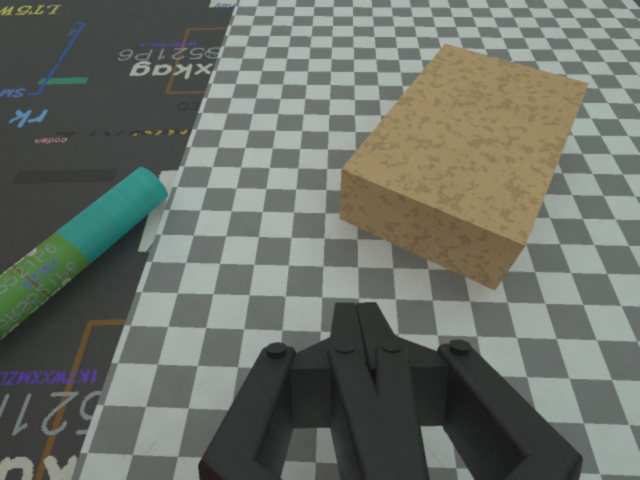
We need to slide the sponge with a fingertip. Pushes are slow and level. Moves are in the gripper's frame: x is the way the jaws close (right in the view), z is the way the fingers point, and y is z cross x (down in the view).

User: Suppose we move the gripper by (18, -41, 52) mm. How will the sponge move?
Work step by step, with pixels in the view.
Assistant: The push goes from (355, 325) to (390, 168).
In the view, it goes mostly up.
The center of mass is at (466, 149). Projected to the push's height, it's at (468, 143).
The push's line passes left of the center of mass.
Pushing up, left of the center of mass, turns it clockwise.
Answer: It slides, and turns clockwise by about 15° (seen from above).

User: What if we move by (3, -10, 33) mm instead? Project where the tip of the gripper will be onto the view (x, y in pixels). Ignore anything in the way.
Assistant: (356, 259)

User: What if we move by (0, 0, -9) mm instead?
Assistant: (358, 341)
